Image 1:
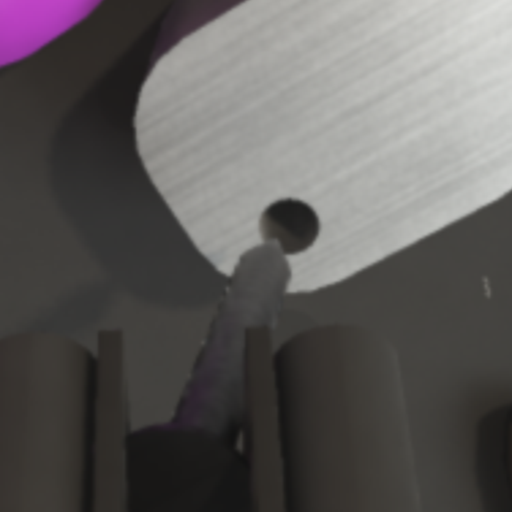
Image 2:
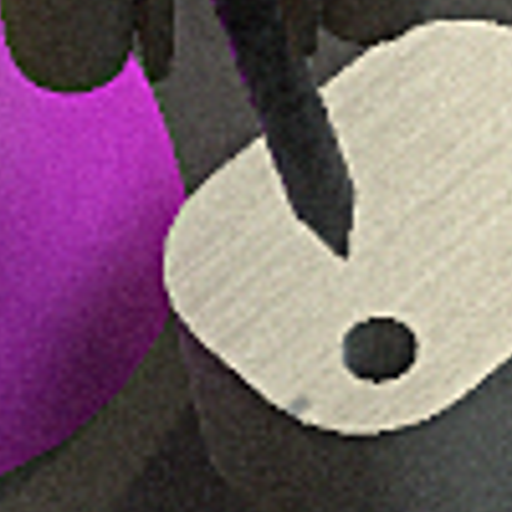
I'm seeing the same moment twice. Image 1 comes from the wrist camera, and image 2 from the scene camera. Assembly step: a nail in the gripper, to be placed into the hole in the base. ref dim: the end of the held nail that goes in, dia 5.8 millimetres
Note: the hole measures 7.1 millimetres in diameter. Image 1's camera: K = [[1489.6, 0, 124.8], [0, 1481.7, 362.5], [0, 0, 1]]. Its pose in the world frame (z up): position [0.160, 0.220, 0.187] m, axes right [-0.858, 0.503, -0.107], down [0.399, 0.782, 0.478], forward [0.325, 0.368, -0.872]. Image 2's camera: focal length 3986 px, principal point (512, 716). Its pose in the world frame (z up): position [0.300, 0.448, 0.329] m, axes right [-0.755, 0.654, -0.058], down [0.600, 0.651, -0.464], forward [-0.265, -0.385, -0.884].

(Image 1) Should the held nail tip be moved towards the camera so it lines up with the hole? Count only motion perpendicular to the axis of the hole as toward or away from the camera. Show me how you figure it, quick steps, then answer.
Image 1: tip at (274, 242), hole at (289, 226)
Image 2: tip at (344, 255), hole at (379, 349)
Let g be the gap along the axis, d the offset away from image 1's camera, and s the offset to the right in image 1
s ≈ -1.6 mm
In image 1 it looks 1.7 mm out along the axis: 0.4 g + 0.92 d + 0.01 s = 1.7
In image 2 it looks 8.6 mm out along the axis: 0.55 g - 0.83 d + 0.04 s = 8.6
Solving: g = 11.2 mm, d = -3.0 mm
Answer: No
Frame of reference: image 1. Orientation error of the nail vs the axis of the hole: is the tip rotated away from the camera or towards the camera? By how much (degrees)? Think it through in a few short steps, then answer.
If it were straight, the nail would be seen about 24° from end-on
It's seen about 22° from end-on
Its rear end leans 24 - 22 = 2° towards the camera, so its tip points away from the camera
Answer: Away, 2 degrees
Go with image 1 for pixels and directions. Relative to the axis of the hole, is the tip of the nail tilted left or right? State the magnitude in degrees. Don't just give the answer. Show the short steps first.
Tip at (274, 242)
50 mm back along its center line: (190, 468)
If it were straight, that would be at (261, 497)
The difference has a component of 72.4 px left
At about 12.65 px/mm, that's 72.4 / 12.65 = 5.7 mm
Its rear end leans asin(5.7 / 50) = 7° that way, so its tip points right
Answer: Right, 7 degrees
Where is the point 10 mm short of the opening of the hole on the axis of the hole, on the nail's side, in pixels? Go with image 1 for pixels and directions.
(288, 262)
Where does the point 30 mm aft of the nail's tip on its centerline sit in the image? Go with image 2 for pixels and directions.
(265, 44)
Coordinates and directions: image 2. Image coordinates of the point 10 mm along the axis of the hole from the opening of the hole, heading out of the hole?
(369, 287)
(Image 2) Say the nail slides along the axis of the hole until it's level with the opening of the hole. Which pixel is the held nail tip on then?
(356, 326)
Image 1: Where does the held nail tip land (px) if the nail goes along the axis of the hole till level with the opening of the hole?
(276, 202)
